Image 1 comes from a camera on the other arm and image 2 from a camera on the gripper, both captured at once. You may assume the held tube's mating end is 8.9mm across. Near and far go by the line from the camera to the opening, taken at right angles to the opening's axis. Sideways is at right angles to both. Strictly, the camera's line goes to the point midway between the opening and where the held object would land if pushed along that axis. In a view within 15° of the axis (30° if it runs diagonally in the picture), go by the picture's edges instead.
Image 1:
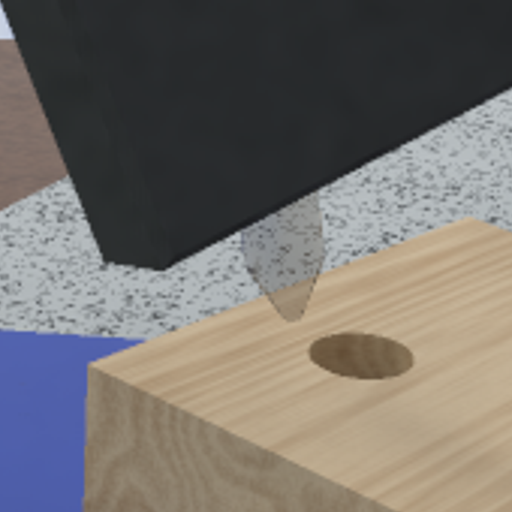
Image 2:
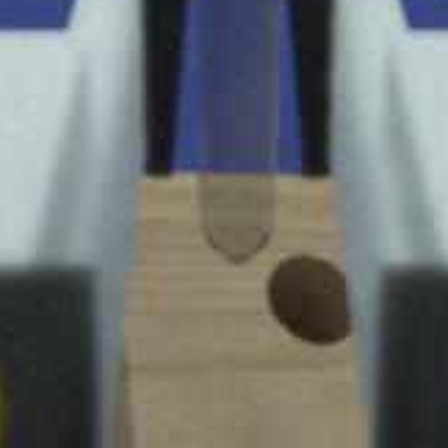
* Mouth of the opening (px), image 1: [361, 355]
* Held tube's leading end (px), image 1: [292, 316]
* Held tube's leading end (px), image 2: [237, 257]
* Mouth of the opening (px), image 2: [313, 298]
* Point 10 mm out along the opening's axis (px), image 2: [336, 255]
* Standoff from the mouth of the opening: 8.9 mm
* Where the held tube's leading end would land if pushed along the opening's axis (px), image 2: [219, 296]
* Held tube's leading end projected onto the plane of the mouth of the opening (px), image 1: [286, 386]

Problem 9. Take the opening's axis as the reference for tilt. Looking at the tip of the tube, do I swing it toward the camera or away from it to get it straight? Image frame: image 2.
Toward

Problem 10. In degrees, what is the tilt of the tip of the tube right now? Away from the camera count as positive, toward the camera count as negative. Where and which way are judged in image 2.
+9°

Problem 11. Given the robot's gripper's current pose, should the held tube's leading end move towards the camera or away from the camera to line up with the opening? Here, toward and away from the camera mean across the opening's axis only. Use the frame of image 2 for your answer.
Away
